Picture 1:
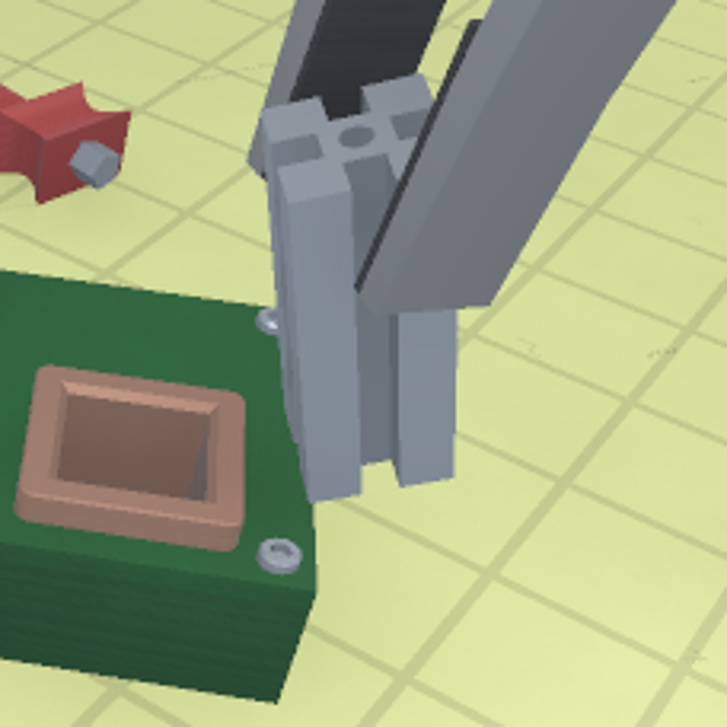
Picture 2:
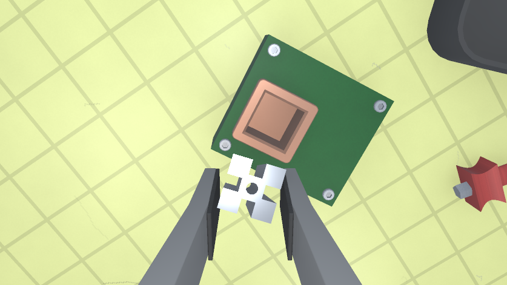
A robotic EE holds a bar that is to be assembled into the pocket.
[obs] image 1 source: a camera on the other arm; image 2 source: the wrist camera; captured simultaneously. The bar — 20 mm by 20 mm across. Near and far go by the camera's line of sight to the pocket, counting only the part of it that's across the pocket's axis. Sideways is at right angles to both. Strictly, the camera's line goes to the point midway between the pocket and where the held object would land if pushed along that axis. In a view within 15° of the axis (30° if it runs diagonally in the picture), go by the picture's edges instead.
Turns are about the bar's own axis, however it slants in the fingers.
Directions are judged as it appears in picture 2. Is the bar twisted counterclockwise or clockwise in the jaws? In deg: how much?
17 deg clockwise
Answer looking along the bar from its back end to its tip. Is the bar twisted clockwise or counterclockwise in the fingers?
Clockwise
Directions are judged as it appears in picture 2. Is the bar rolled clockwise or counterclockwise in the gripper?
Clockwise
